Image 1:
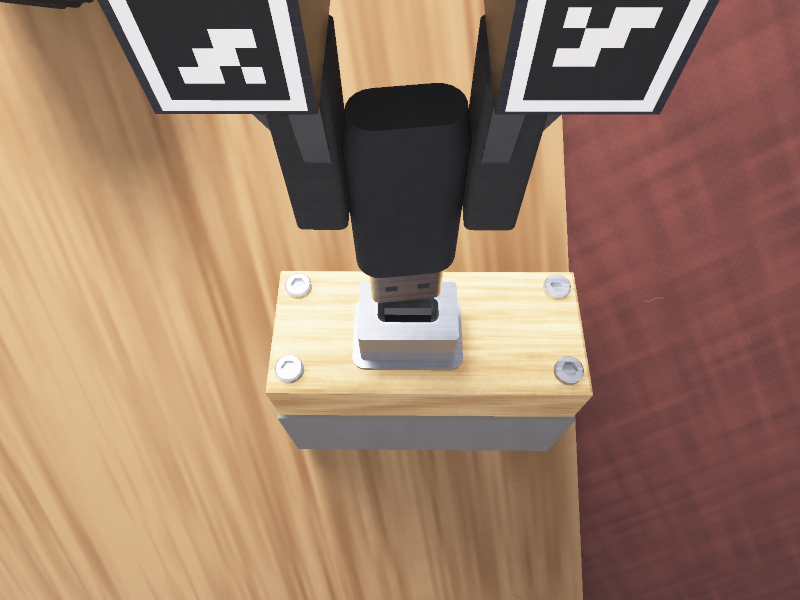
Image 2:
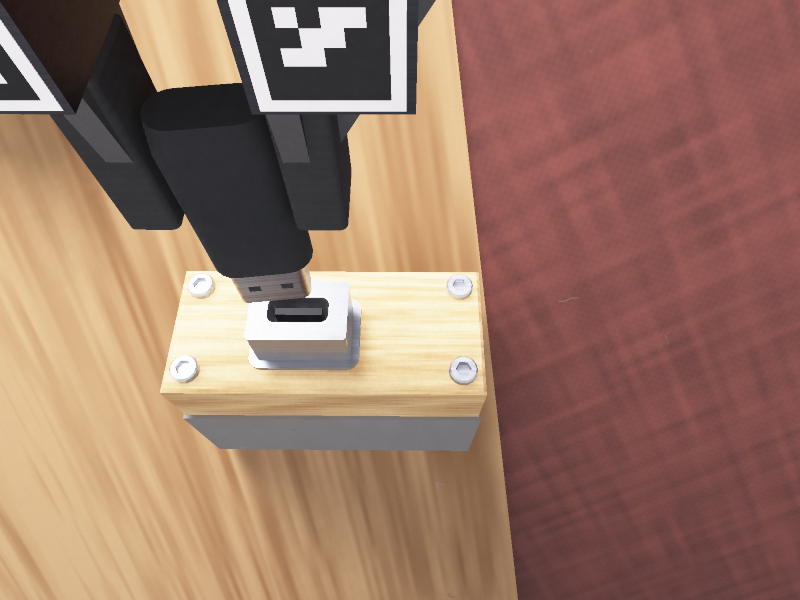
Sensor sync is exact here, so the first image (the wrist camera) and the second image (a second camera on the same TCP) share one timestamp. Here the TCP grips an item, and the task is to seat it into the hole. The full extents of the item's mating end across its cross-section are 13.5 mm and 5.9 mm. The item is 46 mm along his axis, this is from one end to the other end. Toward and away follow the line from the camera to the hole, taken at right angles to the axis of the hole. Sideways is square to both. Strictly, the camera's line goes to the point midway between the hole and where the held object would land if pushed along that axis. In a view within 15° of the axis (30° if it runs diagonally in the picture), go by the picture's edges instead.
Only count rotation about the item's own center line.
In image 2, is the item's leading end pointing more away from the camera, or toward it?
away
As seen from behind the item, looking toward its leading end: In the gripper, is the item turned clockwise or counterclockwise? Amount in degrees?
counterclockwise, 7 degrees
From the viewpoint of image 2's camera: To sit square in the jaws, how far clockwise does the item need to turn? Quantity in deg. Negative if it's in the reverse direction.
7
